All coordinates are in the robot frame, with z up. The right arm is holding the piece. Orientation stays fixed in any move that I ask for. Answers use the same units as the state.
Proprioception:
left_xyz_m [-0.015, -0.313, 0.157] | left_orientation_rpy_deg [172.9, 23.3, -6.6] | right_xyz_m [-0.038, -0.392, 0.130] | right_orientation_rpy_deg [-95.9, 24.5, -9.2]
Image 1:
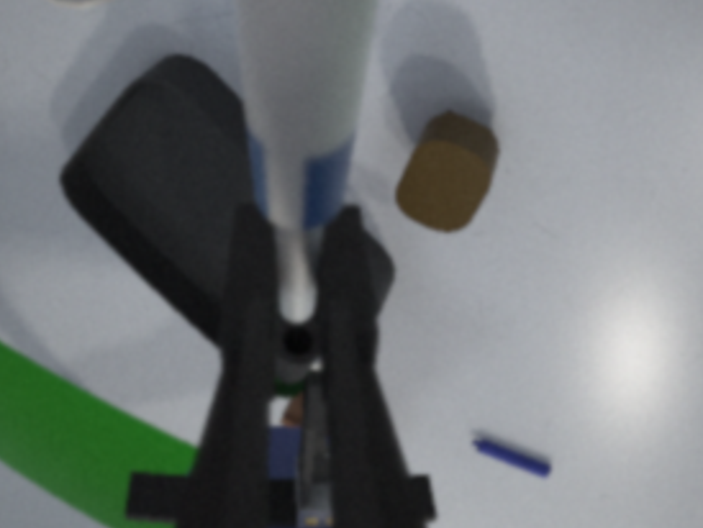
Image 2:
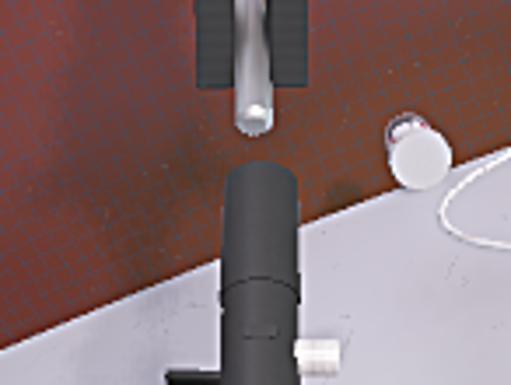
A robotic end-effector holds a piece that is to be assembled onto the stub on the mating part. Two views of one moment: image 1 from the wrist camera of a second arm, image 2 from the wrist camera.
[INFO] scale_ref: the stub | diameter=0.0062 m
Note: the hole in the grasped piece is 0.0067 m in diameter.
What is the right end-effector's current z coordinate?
0.130
